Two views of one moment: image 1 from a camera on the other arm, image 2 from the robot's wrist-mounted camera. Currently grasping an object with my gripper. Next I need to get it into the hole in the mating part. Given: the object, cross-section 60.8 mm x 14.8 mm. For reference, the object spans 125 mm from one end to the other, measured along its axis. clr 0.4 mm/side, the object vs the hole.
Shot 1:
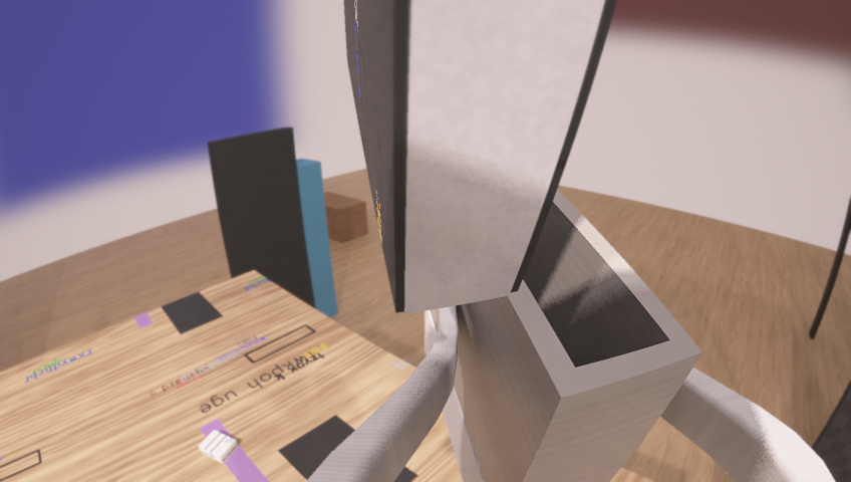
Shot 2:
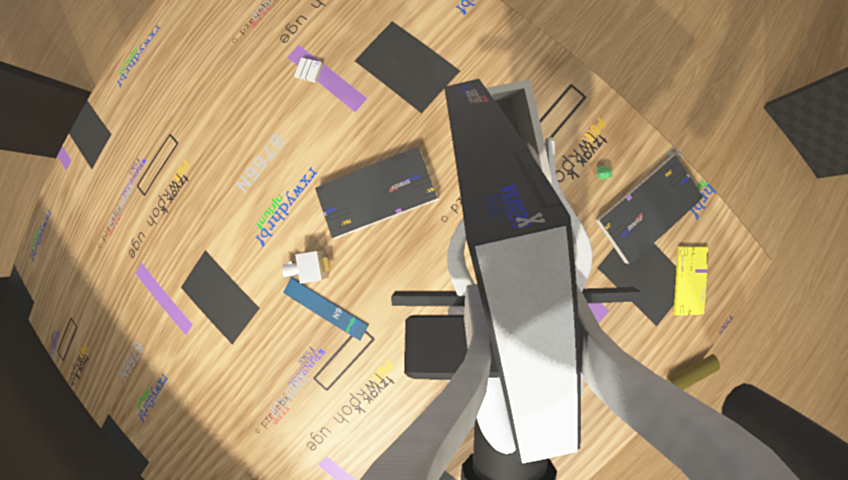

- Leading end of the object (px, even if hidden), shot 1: [407, 143]
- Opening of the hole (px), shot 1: [533, 225]
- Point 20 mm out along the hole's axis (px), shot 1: [549, 115]
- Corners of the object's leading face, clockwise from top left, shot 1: [350, 63], [412, 58], [511, 292], [400, 312]
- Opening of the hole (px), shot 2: [522, 155]
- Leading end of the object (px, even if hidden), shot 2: [478, 150]
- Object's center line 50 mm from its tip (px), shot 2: [492, 198]
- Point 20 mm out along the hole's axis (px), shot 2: [530, 157]
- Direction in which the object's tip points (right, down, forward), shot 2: [0.03, -0.50, 0.87]
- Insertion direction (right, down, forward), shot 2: [0.07, -0.23, 0.97]
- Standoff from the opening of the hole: 13.5 mm
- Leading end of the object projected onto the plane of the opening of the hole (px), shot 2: [476, 149]
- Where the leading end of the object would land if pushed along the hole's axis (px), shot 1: [408, 215]
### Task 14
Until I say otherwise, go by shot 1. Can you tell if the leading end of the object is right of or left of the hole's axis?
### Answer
Left
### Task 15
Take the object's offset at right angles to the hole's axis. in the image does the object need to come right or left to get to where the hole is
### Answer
right
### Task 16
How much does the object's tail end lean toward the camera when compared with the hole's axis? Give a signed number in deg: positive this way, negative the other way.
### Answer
16
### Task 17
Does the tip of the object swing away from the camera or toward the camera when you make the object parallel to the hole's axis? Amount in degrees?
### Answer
Toward, 16 deg
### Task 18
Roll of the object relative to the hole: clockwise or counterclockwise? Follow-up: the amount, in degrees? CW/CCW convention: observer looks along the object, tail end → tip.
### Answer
Counterclockwise, 1 deg
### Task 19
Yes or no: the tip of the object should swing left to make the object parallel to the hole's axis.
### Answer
No
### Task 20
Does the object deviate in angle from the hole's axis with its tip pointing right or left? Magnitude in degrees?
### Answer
Left, 4 deg
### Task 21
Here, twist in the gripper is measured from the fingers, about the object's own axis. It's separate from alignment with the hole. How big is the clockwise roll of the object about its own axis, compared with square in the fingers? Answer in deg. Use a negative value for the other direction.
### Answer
-15
